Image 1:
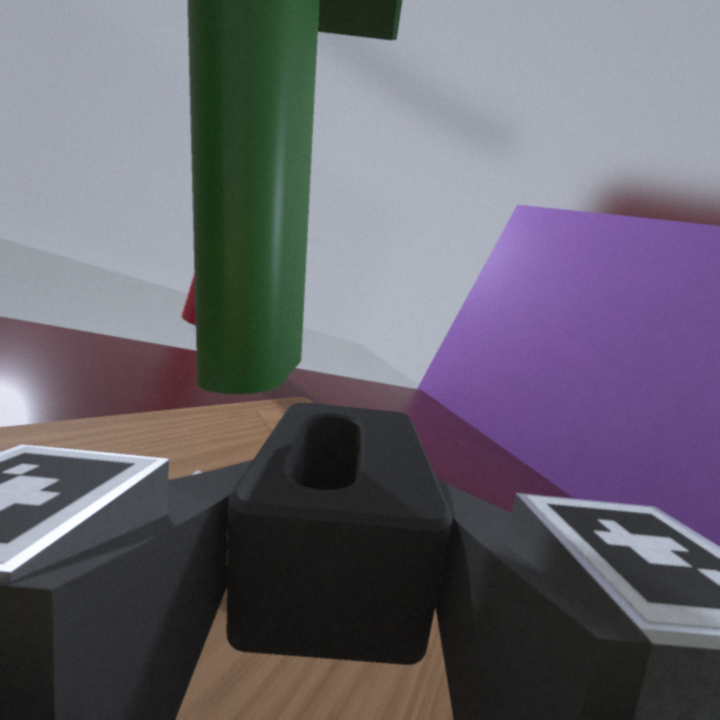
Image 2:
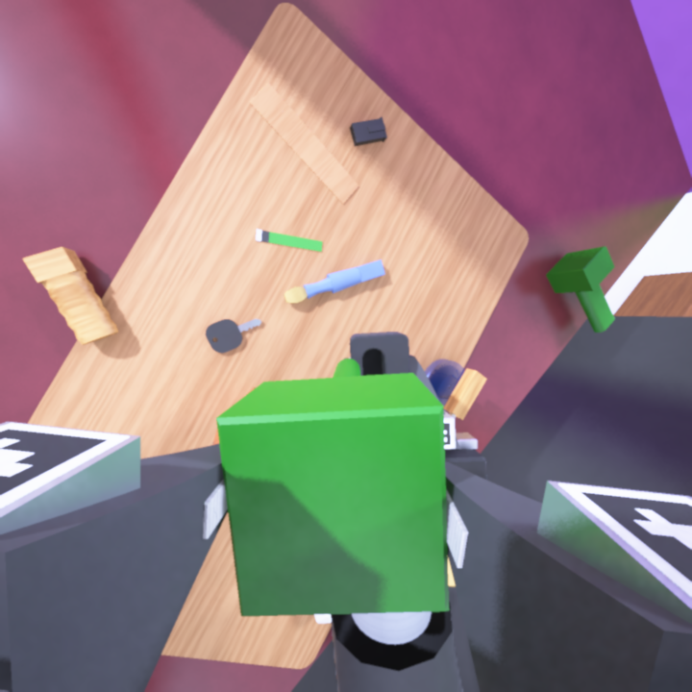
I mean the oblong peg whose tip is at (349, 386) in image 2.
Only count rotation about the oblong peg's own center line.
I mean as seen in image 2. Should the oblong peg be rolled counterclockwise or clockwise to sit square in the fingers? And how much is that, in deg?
clockwise, 9°
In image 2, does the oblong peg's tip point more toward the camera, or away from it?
away
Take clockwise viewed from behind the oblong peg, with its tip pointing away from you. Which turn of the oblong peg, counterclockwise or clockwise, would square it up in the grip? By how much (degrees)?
clockwise, 9°
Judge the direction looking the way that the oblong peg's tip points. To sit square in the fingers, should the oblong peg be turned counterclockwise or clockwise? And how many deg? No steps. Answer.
clockwise, 9°
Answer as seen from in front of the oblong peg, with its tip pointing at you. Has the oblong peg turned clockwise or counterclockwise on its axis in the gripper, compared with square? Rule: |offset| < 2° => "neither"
clockwise
